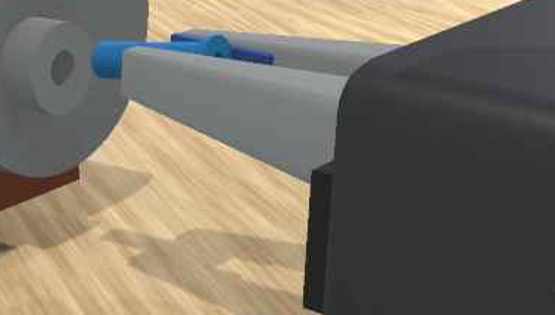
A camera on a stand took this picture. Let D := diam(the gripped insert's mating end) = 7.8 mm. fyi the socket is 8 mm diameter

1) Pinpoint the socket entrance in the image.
x=63, y=68
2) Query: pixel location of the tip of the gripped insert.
x=102, y=60
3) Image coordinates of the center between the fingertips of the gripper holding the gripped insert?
x=155, y=60
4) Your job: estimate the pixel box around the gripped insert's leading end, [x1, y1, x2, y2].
[91, 42, 113, 78]
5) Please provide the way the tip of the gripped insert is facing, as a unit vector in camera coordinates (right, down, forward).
[-0.76, -0.01, 0.65]
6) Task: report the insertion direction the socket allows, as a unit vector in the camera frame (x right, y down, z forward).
[-0.76, -0.14, 0.64]
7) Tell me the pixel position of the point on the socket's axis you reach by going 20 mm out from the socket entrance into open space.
x=137, y=81
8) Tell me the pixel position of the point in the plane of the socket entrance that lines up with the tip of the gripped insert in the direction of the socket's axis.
x=78, y=56
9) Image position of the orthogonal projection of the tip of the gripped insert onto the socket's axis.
x=87, y=73
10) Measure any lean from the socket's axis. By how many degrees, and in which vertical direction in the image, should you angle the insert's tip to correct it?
7° up
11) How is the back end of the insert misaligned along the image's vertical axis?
Tilted up
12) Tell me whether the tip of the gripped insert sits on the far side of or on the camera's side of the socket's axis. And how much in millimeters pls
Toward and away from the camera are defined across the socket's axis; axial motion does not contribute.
far side, 4.3 mm
